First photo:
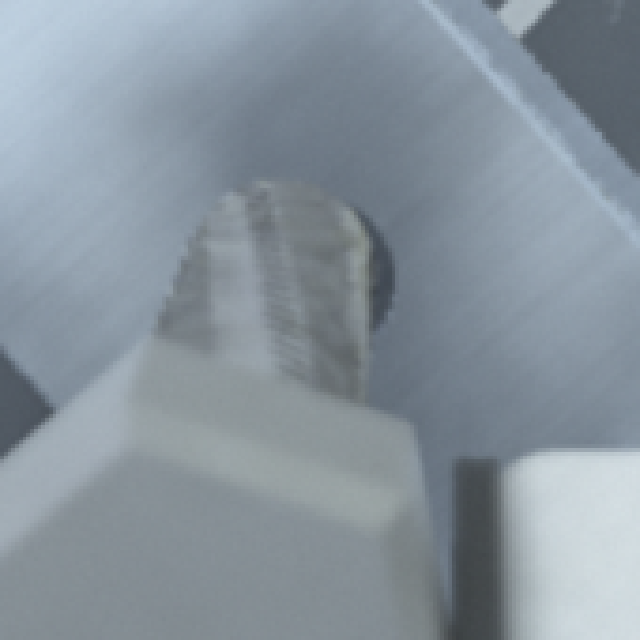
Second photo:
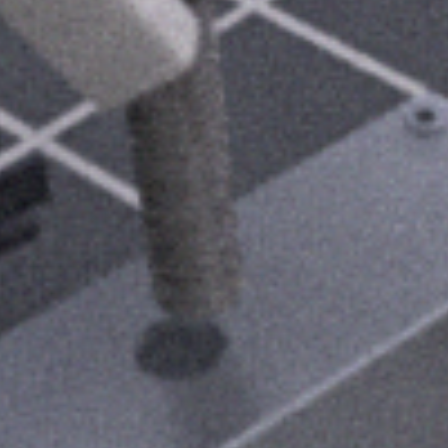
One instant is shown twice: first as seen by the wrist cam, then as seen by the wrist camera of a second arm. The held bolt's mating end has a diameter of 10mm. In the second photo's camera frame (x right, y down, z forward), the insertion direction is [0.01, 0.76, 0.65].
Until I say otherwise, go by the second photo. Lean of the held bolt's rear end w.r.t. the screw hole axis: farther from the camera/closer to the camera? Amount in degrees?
0°
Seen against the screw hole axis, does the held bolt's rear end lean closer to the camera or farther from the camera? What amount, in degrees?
0°
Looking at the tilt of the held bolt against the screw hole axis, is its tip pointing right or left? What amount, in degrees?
0°
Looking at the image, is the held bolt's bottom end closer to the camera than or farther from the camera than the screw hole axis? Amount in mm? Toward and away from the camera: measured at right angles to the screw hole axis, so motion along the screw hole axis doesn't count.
0.4 mm farther
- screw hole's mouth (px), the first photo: (303, 282)
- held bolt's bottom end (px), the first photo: (281, 269)
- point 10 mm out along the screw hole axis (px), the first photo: (293, 331)
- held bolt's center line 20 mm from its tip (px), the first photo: (255, 381)
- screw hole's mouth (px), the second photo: (179, 347)
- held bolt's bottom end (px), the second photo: (198, 290)
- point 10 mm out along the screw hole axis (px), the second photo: (170, 276)
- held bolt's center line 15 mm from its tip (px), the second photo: (184, 179)
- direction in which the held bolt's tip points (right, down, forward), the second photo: [0.01, 0.76, 0.65]
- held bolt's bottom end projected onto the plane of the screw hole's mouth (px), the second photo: (204, 341)
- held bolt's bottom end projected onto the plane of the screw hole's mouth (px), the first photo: (289, 236)
